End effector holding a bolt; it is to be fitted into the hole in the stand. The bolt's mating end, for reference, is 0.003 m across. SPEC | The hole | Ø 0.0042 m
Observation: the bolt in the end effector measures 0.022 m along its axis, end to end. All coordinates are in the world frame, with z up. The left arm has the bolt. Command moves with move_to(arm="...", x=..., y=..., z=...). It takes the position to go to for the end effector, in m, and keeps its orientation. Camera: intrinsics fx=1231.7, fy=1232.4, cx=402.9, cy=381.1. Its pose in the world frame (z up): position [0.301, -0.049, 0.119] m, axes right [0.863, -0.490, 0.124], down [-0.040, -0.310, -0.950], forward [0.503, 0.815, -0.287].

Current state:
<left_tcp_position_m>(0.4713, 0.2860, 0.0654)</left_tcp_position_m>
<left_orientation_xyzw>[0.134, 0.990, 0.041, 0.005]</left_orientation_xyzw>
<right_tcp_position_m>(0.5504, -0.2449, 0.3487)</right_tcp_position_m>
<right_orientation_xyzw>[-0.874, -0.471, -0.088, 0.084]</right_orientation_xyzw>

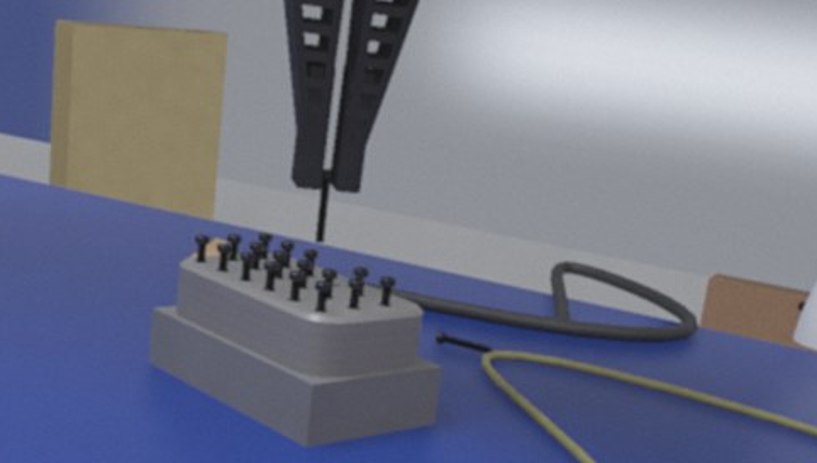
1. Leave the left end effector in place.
move_to(arm="left", x=0.4713, y=0.2860, z=0.0654)
